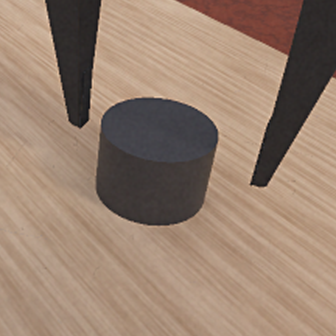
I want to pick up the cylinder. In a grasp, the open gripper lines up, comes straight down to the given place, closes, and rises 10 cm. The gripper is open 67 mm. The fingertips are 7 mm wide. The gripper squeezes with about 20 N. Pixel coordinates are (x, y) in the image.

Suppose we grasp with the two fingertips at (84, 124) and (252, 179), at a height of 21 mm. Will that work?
Yes.
